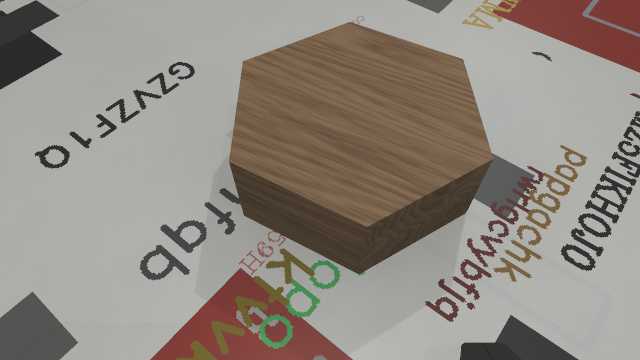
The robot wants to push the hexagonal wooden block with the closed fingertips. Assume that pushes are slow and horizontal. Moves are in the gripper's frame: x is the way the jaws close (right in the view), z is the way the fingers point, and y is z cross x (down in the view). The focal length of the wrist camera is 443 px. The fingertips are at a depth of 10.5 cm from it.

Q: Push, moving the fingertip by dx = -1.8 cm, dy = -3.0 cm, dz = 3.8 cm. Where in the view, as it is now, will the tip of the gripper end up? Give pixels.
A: [384, 184]

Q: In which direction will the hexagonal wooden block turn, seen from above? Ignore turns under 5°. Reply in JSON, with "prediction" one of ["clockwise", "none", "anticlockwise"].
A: {"prediction": "none"}

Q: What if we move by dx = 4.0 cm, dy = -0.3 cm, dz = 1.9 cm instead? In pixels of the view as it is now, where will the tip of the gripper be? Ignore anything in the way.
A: [601, 296]

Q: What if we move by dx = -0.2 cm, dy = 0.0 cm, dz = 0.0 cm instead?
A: [470, 351]
